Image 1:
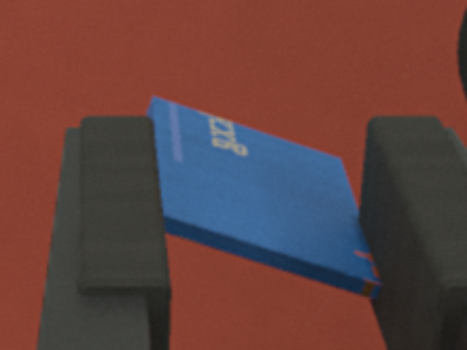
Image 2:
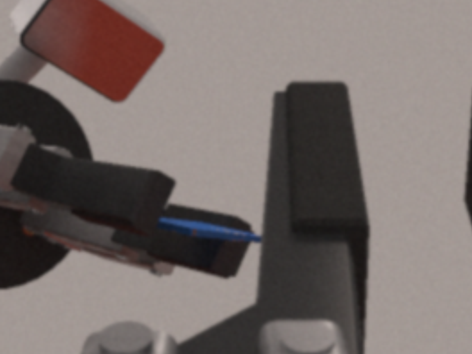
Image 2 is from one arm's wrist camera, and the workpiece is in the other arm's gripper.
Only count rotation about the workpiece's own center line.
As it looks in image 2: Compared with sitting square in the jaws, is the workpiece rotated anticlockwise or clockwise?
anticlockwise

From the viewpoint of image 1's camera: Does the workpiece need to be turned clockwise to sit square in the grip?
no

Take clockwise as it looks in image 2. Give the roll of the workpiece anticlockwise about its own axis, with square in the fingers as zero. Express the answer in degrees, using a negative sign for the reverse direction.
+19

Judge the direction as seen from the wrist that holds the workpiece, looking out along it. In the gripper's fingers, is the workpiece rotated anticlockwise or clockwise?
clockwise
